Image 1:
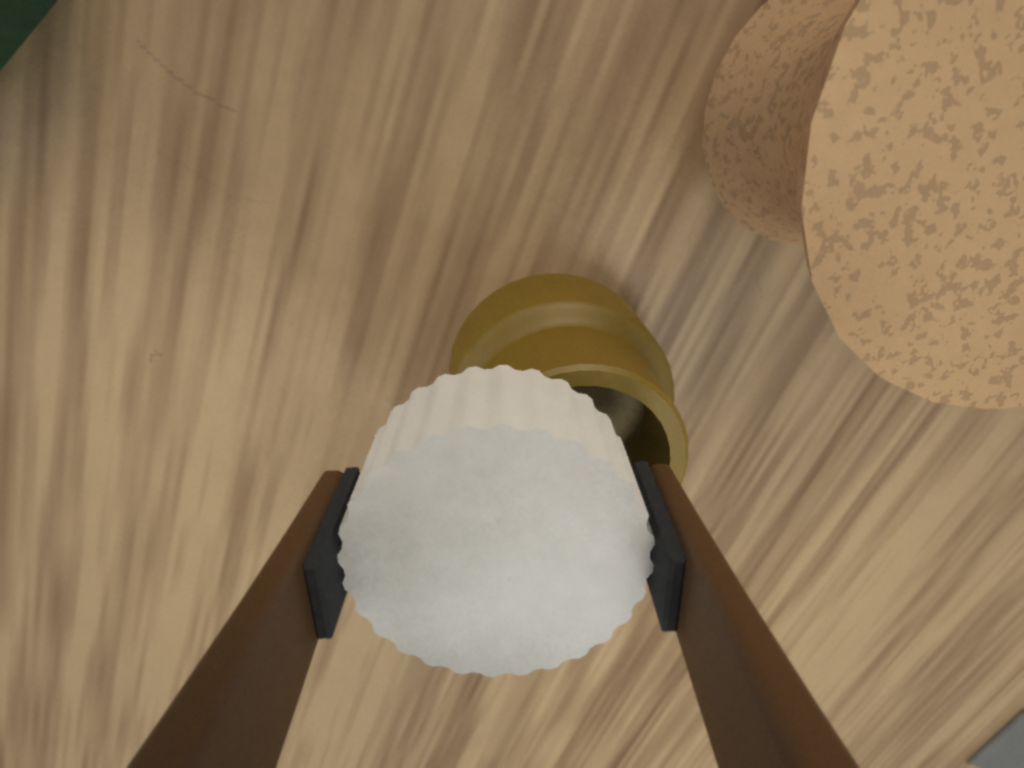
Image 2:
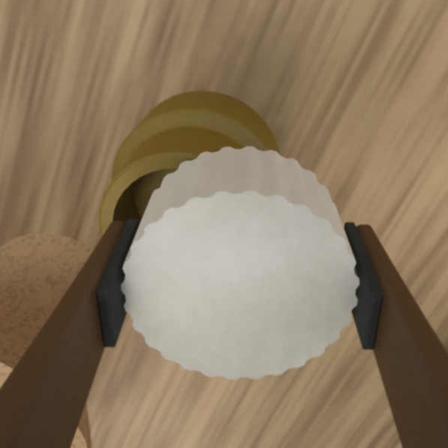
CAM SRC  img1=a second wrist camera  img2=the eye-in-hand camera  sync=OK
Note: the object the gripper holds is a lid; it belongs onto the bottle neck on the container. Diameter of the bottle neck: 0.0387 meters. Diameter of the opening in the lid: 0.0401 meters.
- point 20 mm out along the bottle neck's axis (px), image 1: (603, 547)
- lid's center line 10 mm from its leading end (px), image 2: (241, 263)
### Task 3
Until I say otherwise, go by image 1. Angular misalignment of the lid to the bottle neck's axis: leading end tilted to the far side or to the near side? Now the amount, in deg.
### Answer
far side, 2 deg
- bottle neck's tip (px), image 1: (579, 468)
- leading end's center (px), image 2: (241, 236)
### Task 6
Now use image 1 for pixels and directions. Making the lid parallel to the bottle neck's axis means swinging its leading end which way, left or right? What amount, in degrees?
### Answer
left, 3 deg
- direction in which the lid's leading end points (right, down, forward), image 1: [-0.01, -0.41, 0.91]
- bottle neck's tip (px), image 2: (180, 231)
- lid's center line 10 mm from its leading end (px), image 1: (497, 522)
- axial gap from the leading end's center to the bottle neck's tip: 2 mm
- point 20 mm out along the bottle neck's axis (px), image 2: (160, 286)
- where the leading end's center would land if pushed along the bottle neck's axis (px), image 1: (497, 477)
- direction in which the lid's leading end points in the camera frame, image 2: [-0.01, -0.41, 0.91]
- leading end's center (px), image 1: (498, 485)
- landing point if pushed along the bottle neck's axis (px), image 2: (242, 230)
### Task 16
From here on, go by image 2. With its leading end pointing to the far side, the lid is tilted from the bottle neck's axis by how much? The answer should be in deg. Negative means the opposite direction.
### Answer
-1
